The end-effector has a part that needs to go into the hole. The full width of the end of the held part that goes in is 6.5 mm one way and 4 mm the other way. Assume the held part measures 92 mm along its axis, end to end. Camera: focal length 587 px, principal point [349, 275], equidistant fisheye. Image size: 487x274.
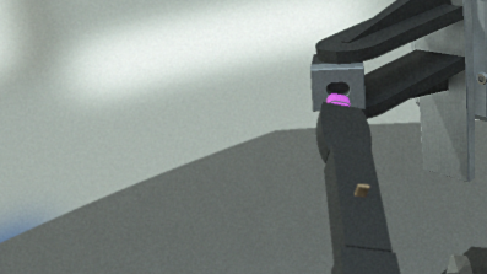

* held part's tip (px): [338, 100]
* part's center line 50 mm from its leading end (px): [357, 221]
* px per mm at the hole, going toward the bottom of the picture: 3.3
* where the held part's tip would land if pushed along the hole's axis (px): [338, 95]
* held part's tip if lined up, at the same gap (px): [337, 94]
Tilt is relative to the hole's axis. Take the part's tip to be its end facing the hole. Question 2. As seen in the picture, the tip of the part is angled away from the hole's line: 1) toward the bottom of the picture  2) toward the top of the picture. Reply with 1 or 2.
2
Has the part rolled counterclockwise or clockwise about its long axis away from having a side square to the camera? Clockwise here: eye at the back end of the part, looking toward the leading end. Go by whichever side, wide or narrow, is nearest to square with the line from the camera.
clockwise
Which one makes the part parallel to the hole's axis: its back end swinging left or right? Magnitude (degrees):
left, 5 degrees
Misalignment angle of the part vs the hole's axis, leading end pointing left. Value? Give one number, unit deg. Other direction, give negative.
5
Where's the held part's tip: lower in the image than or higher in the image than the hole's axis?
lower
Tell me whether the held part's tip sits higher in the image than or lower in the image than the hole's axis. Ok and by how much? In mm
lower, 1.6 mm
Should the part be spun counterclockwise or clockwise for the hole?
Counterclockwise
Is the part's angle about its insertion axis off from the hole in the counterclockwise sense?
No.
